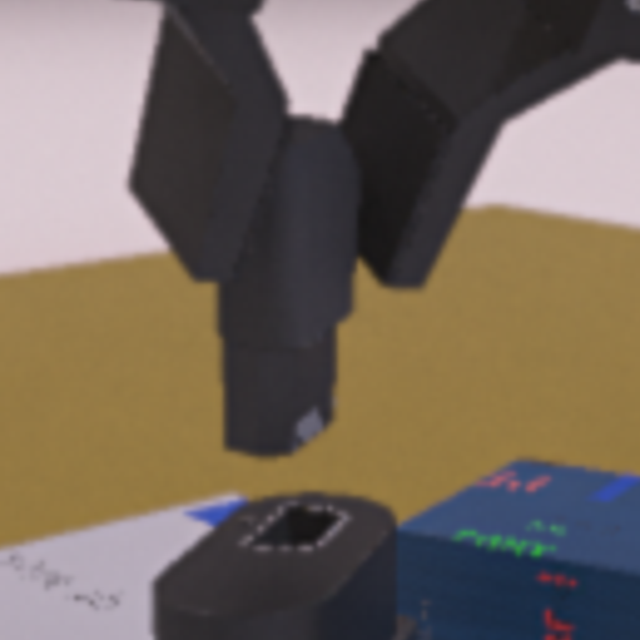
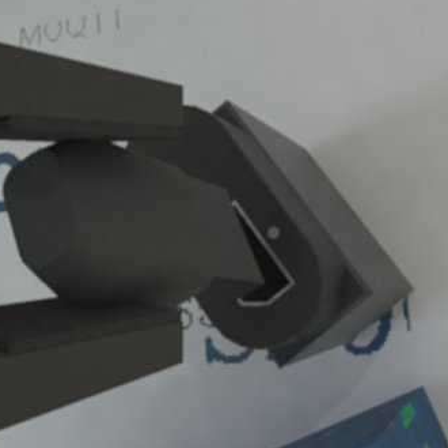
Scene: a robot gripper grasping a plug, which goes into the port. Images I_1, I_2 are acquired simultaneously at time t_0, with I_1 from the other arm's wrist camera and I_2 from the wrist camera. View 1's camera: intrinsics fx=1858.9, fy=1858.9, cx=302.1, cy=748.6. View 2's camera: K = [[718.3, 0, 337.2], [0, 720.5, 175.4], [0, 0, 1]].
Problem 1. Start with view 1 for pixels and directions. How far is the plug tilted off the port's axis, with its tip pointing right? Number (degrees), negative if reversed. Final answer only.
-1

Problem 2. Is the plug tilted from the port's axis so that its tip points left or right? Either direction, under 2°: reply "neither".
neither

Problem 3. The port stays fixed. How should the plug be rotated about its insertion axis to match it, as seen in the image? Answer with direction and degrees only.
counterclockwise 10 degrees

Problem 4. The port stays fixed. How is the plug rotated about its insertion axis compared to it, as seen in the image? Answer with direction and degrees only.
clockwise 10 degrees

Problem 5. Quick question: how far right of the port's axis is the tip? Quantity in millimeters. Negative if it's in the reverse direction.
-2

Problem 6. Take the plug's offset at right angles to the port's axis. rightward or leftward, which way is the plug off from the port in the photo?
leftward

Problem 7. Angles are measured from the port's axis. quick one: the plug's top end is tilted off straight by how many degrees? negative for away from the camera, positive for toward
+10°

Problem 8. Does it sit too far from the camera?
Yes.

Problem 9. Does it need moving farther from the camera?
No.
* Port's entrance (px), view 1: (299, 527)
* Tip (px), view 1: (284, 433)
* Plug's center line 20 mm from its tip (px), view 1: (286, 284)
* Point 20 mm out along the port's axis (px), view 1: (299, 378)
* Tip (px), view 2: (224, 248)
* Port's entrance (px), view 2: (242, 258)
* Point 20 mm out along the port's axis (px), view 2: (194, 254)
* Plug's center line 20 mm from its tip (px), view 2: (145, 231)
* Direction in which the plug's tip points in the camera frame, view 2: [0.38, 0.21, 0.90]
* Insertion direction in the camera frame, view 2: [0.24, 0.14, 0.96]
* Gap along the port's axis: 13 mm
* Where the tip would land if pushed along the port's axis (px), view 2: (252, 251)
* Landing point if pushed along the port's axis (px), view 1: (285, 526)

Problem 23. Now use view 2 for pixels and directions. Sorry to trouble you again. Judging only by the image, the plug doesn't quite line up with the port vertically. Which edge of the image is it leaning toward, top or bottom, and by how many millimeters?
Top, 1 mm
